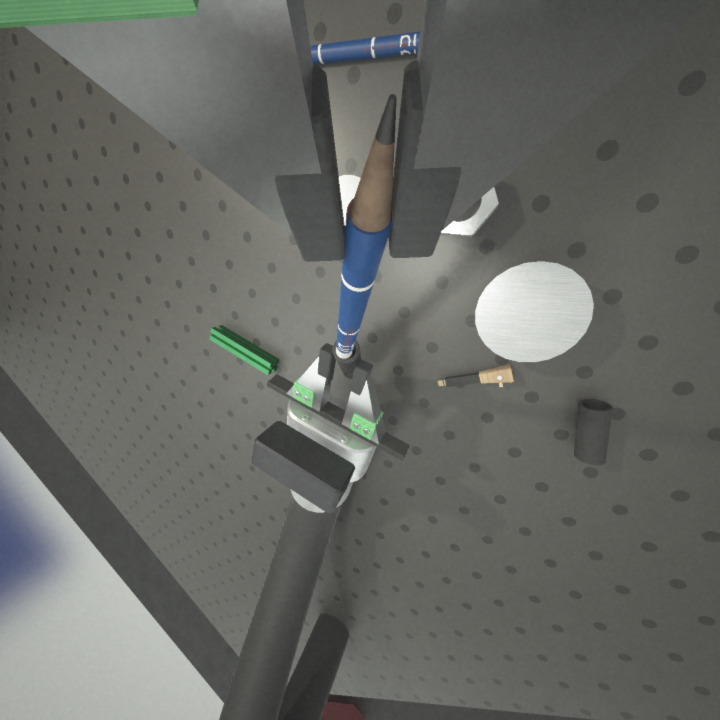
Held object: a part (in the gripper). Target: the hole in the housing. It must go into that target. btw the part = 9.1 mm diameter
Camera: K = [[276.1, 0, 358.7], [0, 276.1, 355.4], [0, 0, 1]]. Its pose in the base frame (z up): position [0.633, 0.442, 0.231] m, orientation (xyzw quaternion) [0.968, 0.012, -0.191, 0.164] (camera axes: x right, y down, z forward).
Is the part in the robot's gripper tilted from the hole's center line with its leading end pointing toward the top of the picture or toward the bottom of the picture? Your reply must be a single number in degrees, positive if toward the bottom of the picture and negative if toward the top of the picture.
0
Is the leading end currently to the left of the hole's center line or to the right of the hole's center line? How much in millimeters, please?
1 mm left
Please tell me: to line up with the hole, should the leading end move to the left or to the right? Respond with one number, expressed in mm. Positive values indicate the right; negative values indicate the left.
1
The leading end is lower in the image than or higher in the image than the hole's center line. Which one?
Lower
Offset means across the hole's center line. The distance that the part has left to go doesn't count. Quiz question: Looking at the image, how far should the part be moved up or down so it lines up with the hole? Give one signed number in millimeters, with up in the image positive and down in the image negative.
+2 mm
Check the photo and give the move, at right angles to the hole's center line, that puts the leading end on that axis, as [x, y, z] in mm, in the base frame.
[0.3, 2.0, -1.5]
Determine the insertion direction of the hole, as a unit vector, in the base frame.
[-0.31, -0.53, -0.79]
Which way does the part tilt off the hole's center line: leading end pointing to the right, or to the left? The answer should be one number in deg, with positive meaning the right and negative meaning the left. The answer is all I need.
-8
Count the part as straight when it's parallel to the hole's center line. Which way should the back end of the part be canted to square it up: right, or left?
It should be canted left.
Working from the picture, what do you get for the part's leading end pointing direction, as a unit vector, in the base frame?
[-0.43, -0.52, -0.74]
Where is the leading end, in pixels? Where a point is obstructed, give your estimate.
[344, 351]
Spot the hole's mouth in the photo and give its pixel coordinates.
[346, 349]
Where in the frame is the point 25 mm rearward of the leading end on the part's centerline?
[346, 338]
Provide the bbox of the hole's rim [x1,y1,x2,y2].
[336, 339, 356, 358]
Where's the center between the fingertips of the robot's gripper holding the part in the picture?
[367, 242]
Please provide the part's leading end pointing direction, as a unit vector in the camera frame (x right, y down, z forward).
[-0.10, 0.22, 0.97]
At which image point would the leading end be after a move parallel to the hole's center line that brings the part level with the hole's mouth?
[344, 353]
